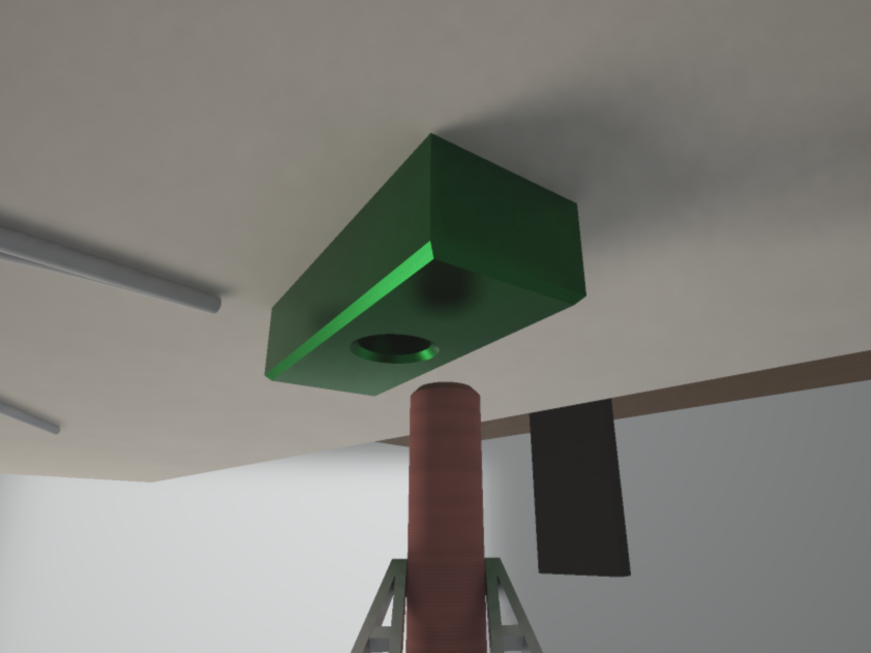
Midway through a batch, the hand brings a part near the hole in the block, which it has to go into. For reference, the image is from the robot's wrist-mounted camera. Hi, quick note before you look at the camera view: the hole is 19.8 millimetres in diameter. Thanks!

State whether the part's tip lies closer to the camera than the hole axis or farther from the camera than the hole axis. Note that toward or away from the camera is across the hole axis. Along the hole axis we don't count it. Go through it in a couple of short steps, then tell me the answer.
Leading end at (445, 389), hole at (394, 349)
Gap along the axis ≈ 11.9 mm
Pushed straight in, it lands at (444, 344)
Its miss has a component of 5.7 px closer to the camera
Scale that way ≈ 1.28 px/mm
Offset = 5.7 / 1.28 = 4.5 mm
=> Closer
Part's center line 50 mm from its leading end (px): (446, 606)
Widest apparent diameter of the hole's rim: 74 px
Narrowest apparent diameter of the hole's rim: 24 px
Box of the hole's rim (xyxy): [357, 336, 431, 361]
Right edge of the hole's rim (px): (431, 350)
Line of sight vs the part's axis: 75 deg
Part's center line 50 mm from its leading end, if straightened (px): (446, 606)
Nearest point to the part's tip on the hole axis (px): (393, 393)
